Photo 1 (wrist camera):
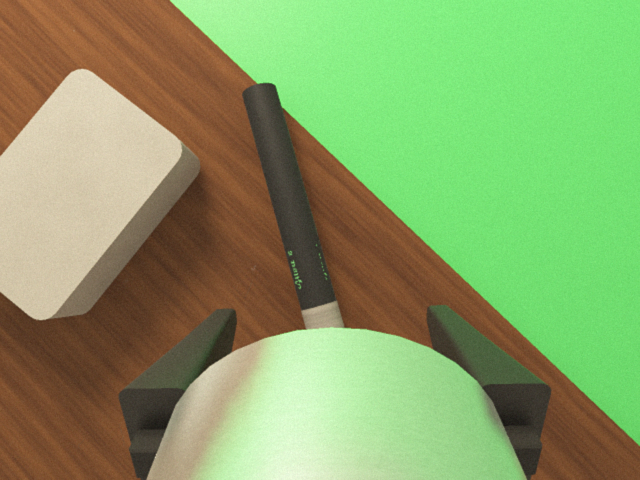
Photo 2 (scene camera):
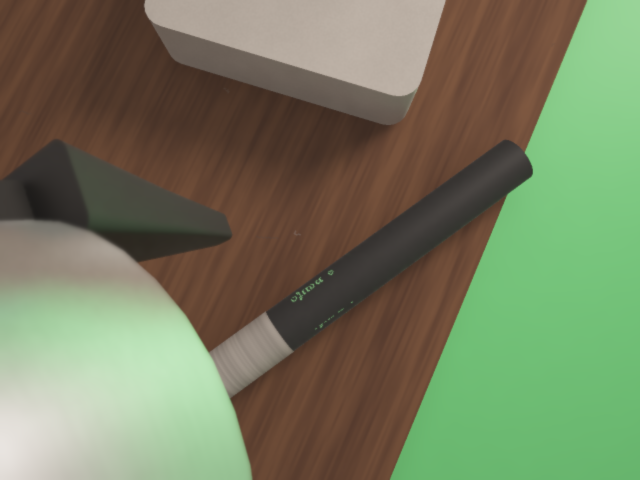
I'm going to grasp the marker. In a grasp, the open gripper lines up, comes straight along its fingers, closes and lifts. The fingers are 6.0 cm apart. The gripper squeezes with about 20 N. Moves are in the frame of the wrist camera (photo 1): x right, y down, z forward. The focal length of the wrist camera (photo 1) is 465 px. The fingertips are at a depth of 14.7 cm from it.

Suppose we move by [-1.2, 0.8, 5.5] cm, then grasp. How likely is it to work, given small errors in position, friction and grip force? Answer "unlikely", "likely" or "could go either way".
likely

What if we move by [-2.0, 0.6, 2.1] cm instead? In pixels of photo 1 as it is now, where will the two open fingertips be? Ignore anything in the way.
[190, 322] and [356, 320]

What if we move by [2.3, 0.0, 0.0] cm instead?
[308, 316] and [499, 313]
